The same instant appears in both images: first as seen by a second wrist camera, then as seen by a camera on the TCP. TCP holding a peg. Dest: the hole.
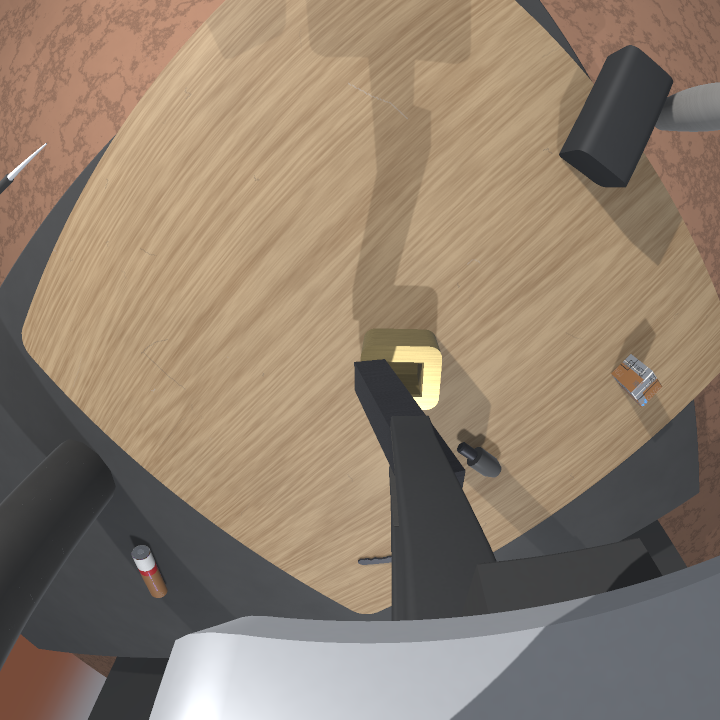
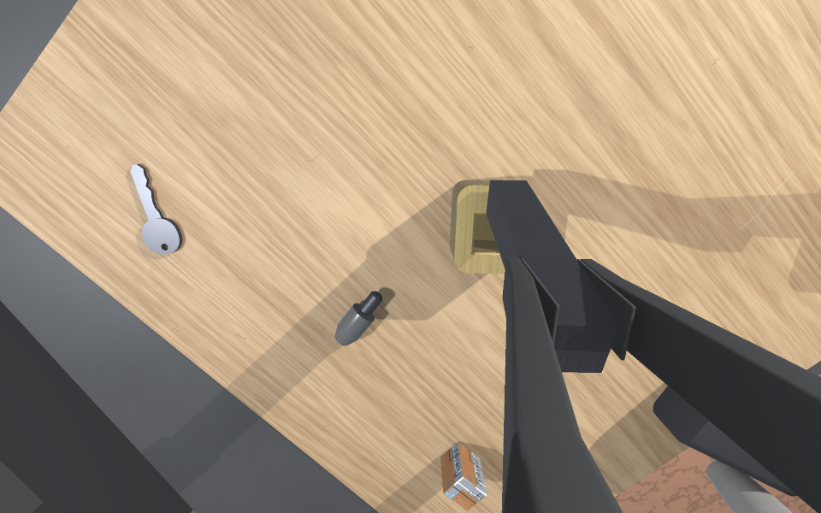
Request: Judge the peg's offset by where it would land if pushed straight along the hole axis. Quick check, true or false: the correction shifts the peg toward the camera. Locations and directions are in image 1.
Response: False

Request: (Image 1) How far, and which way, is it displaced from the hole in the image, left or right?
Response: 18.5 mm left

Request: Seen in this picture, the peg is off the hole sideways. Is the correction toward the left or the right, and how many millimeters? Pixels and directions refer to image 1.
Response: Toward the right, 18.5 mm

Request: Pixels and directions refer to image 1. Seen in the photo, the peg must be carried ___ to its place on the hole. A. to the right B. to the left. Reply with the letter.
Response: A

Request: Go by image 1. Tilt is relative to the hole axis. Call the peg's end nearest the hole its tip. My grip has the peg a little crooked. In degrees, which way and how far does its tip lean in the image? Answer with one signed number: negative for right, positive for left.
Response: 16.2°

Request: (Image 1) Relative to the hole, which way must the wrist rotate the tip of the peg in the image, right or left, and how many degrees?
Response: Right, 16.2 degrees
